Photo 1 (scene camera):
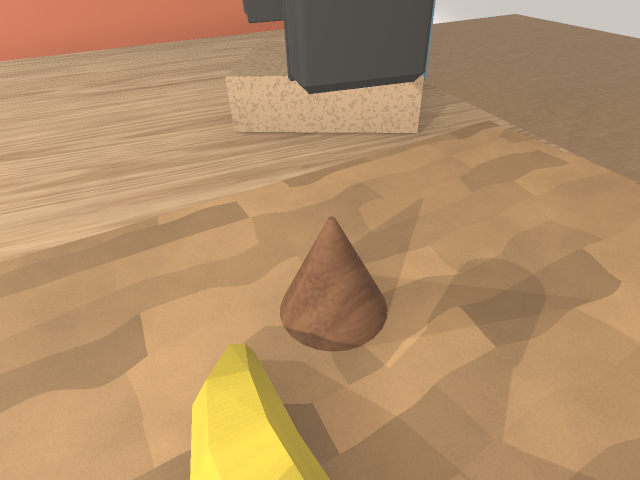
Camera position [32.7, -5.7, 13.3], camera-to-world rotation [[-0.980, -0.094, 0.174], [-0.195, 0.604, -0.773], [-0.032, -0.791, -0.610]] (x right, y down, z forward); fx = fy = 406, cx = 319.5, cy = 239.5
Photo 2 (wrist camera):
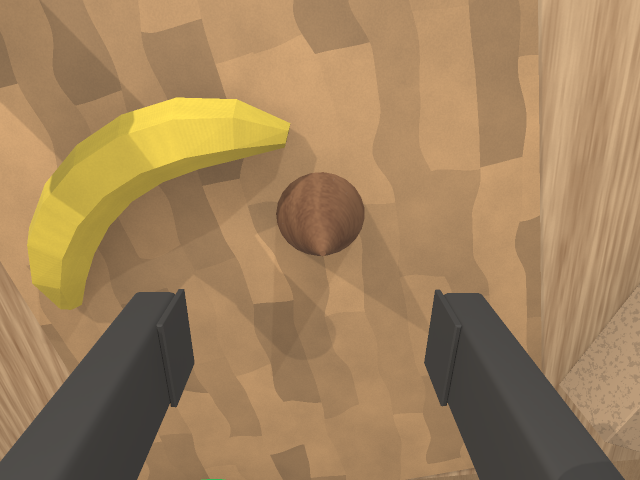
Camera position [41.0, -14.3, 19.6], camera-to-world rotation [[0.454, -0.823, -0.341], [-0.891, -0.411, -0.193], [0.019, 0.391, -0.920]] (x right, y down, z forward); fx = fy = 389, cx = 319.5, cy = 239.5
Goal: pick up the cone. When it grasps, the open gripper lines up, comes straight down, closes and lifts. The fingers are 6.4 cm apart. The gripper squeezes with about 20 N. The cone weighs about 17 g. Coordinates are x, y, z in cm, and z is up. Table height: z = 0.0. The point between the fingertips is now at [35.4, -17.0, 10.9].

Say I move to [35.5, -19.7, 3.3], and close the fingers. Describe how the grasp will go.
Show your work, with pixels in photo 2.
Open fingertips: [293, 247] and [432, 248]
Their height above the table: 3.3 cm
Way in: clear.
The fingers overlap it by 1.4 cm from their tips.
Width at the pads: 1.5 cm
Once gripped, the pads press on it about 25° from head-on.
Weight: about 17 g
Center of mass: [321, 224], 0.0 cm horizontally from the middle of where it's gripped
The pads can hold that.
Answer: It's held firmly, and lifts cleanly.

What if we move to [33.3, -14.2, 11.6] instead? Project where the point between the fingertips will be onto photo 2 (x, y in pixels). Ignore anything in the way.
[174, 366]

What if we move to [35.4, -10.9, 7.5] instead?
[137, 192]
